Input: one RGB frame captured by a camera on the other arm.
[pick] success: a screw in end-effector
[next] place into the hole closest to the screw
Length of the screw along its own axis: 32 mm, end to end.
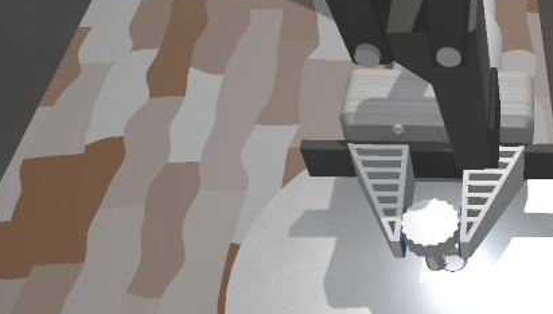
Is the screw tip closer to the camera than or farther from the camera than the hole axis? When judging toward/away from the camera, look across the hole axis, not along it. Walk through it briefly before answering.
Lower end at (436, 262), hole at (453, 259)
Gap along the axis ≈ 8.4 mm
Pushed straight in, it lands at (438, 272)
Its miss has a component of 10.5 px closer to the camera
Scale that way ≈ 1.83 px/mm
Offset = 10.5 / 1.83 = 5.7 mm
=> closer
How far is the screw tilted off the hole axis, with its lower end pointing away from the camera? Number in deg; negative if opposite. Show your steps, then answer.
If it were straight, the screw would be seen about 33° from end-on
It's seen about 33° from end-on
Its top leans 33 - 33 = 0°
=> 0
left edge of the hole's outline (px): (442, 261)
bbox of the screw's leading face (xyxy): [426, 253, 447, 271]
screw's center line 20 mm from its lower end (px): (432, 237)
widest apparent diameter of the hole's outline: 23 px
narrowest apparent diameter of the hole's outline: 19 px
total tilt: 0 degrees
